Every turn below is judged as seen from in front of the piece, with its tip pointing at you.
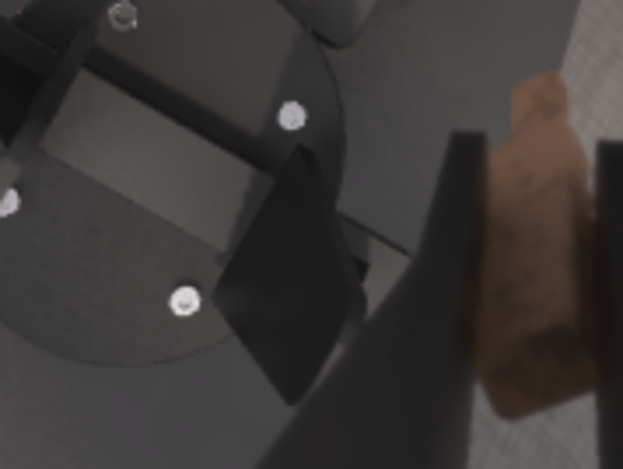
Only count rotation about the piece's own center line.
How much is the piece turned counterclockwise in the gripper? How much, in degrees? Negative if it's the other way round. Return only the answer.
-27
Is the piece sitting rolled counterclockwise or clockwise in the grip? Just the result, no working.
clockwise
